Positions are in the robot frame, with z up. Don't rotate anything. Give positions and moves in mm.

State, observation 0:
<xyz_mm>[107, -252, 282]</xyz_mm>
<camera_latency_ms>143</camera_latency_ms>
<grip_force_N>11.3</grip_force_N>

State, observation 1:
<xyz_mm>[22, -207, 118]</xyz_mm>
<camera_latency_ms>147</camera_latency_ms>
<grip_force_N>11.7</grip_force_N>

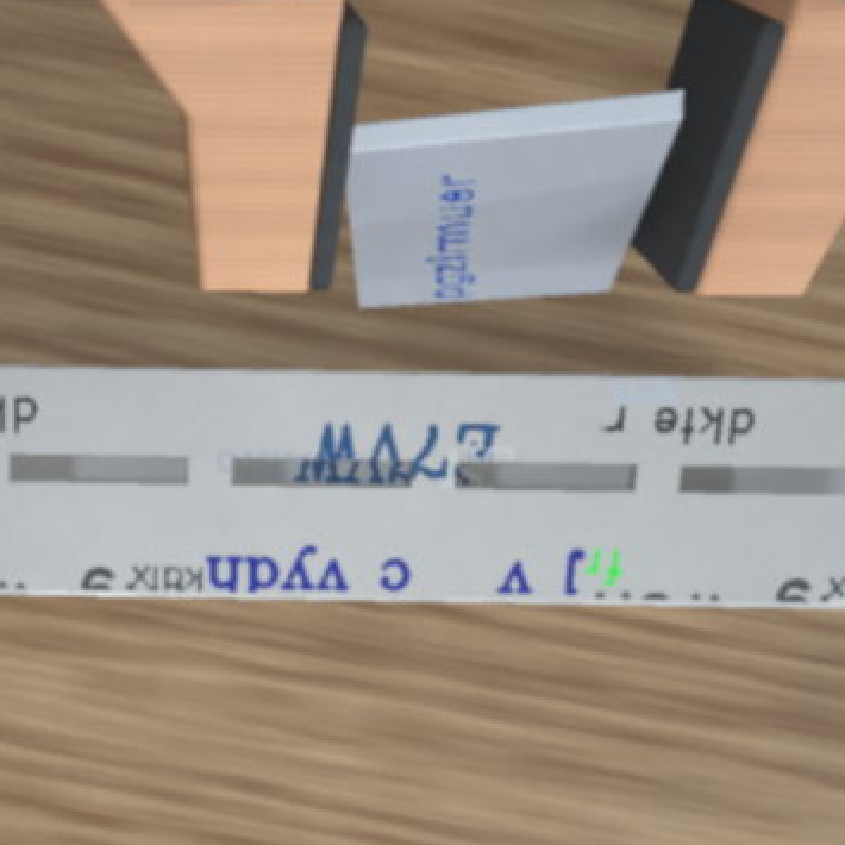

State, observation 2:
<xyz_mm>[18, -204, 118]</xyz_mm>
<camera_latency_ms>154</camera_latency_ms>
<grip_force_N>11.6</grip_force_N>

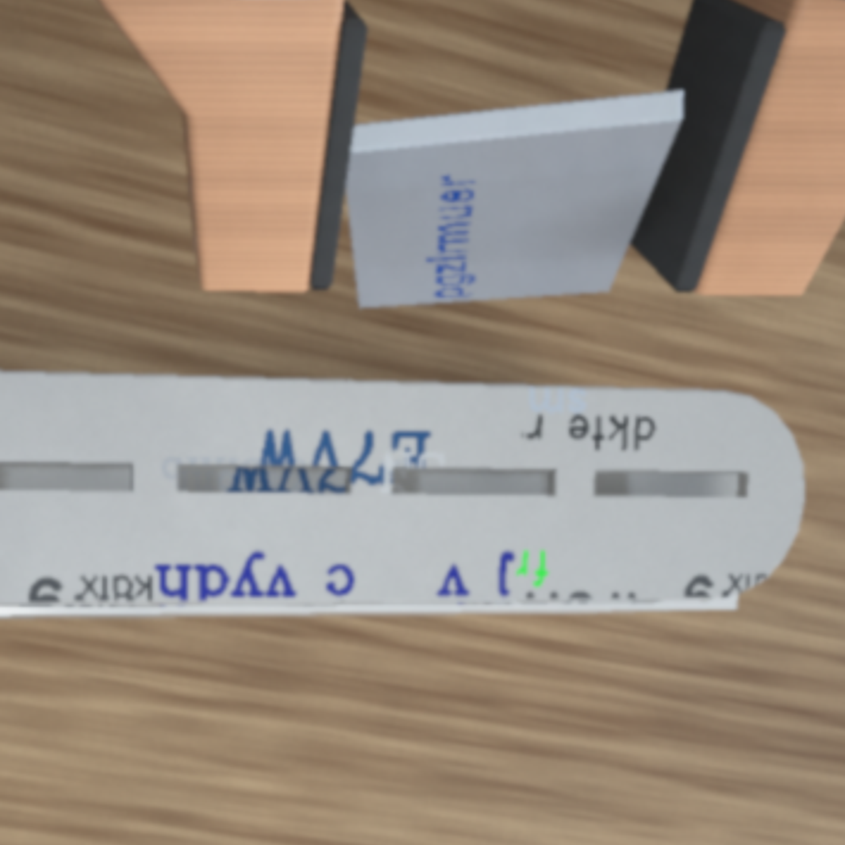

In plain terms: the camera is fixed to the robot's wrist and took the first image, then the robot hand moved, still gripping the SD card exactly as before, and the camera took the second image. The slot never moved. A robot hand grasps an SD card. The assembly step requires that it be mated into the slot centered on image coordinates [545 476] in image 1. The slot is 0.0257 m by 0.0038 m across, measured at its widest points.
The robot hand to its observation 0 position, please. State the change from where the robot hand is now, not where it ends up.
[89, -48, 164]
